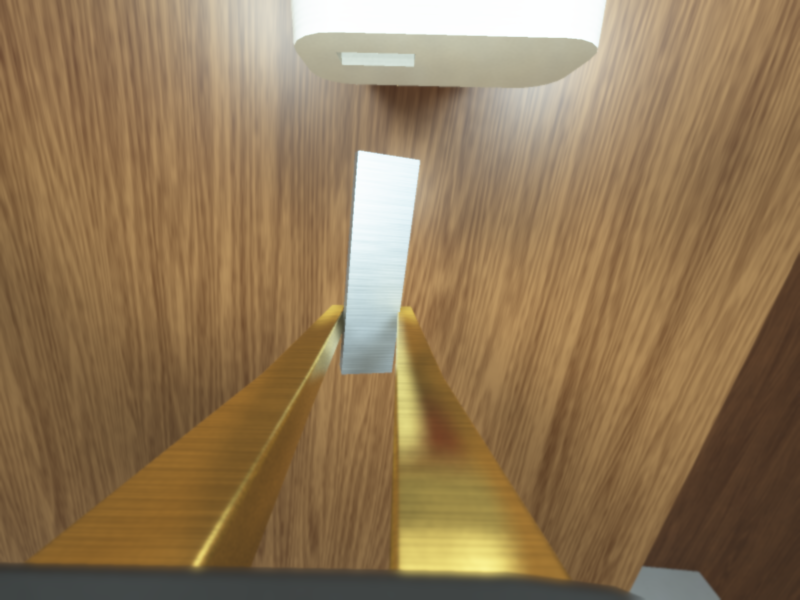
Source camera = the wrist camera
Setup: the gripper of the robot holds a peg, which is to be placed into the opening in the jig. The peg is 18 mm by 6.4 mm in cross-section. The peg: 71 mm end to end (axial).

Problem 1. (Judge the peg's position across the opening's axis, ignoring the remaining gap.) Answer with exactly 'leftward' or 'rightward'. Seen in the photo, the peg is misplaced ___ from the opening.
rightward
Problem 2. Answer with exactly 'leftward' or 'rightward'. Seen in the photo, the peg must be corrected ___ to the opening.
leftward
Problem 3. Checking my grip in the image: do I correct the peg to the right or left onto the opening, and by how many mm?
Left, 3.1 mm
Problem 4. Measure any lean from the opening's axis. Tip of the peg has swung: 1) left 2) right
2
